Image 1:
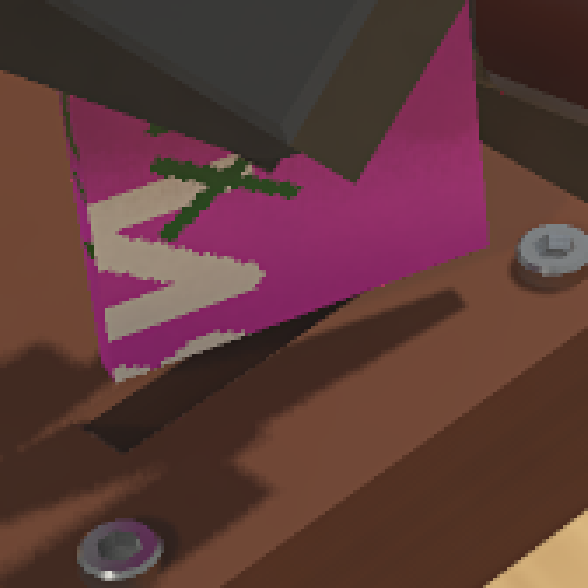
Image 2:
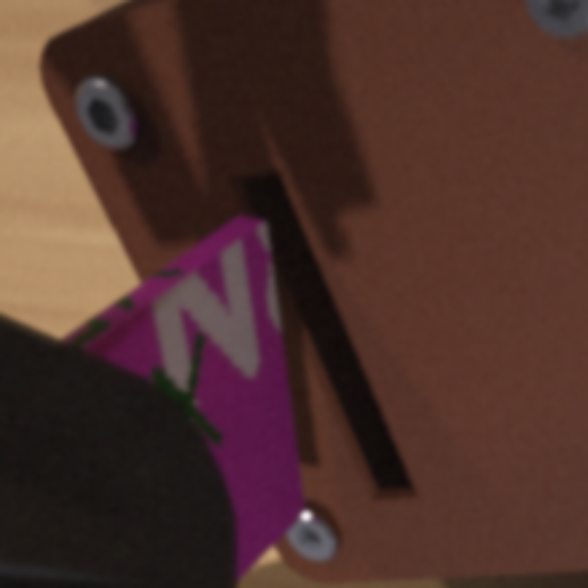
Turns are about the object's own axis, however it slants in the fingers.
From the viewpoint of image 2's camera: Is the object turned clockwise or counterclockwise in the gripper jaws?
Clockwise
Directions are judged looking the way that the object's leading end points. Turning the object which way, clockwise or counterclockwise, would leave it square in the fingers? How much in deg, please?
19° counterclockwise
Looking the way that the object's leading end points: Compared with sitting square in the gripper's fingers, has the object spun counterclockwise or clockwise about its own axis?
Clockwise
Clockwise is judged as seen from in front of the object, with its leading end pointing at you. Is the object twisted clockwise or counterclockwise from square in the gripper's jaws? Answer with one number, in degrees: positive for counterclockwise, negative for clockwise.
19
